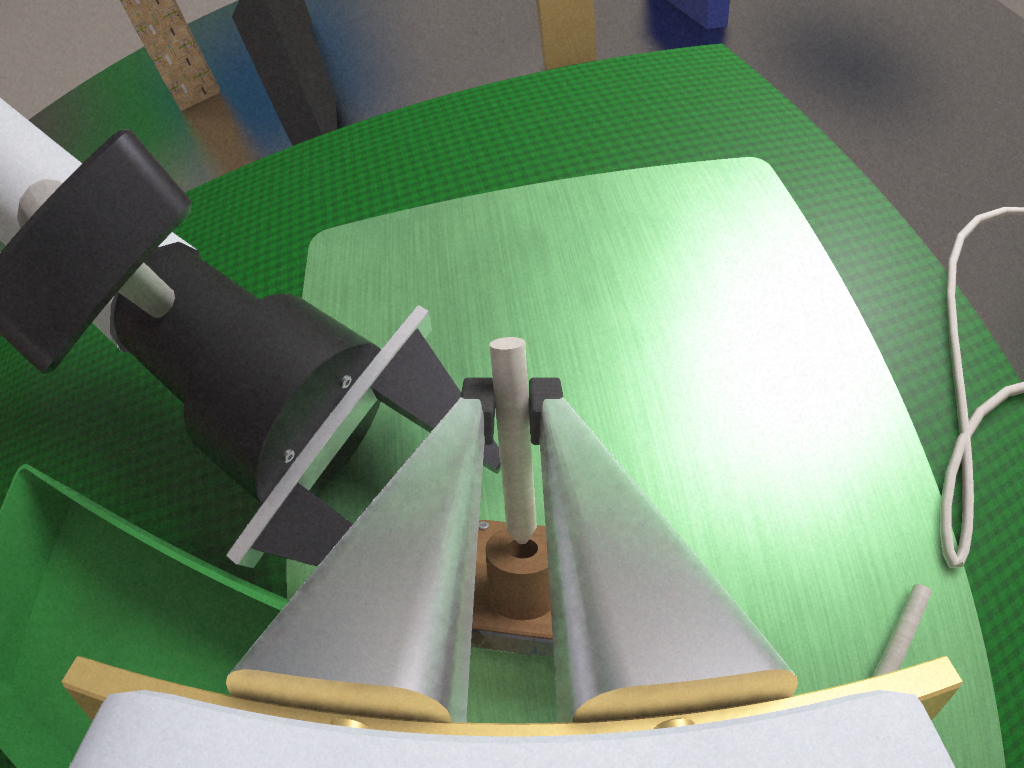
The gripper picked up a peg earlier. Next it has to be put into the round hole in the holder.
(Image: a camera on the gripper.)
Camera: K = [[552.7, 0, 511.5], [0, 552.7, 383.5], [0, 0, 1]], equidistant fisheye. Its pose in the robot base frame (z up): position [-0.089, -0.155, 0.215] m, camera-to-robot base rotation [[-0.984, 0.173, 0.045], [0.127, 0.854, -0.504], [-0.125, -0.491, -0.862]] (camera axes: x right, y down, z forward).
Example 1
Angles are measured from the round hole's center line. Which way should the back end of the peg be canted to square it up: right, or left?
It should be canted right.
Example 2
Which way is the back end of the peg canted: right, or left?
It's canted left.
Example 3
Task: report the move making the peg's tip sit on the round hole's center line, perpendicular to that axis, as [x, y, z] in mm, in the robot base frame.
[0.0, -0.1, -0.1]
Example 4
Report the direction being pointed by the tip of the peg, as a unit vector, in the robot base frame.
[0.11, 0.58, -0.81]
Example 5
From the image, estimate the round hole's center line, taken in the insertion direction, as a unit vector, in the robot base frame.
[0.16, 0.57, -0.81]
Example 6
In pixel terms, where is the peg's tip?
(522, 540)
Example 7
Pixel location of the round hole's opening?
(522, 548)
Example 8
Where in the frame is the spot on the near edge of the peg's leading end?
(522, 544)
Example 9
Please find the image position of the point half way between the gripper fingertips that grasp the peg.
(511, 393)
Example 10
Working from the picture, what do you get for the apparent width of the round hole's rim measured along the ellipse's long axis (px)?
31
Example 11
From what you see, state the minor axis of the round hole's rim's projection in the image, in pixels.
20
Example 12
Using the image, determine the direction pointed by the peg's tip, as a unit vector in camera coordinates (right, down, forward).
[0.07, 0.91, 0.41]
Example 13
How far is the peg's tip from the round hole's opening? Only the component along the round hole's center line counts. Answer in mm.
3.4 mm
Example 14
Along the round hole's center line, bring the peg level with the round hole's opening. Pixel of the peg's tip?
(522, 548)
